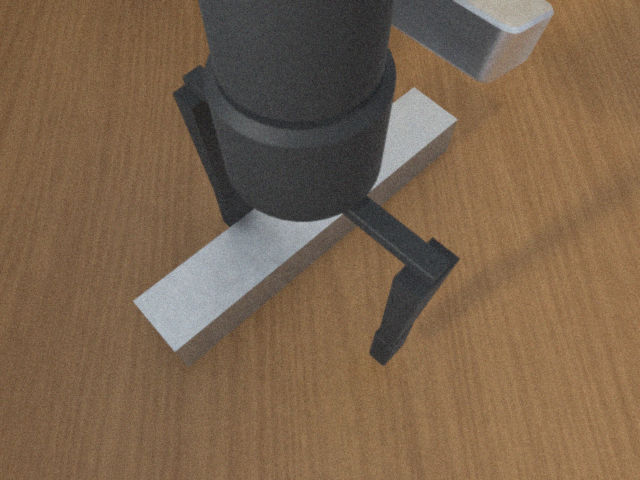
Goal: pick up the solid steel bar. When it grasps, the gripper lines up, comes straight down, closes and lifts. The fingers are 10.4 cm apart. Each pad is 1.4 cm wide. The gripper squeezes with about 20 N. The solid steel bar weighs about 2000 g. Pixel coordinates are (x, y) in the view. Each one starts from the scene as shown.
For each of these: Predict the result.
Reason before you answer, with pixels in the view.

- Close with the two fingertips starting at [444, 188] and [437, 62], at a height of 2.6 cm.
Way in: clear.
The fingers overlap it by 0.6 cm from their tips.
They meet a corner or a slope.
That's too steep for friction to hold.
Answer: It slips out as the fingers close.

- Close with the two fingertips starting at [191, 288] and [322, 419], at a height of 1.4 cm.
Way in: a finger hits the solid steel bar at [194, 264].
Answer: A finger hits the solid steel bar on the way in.
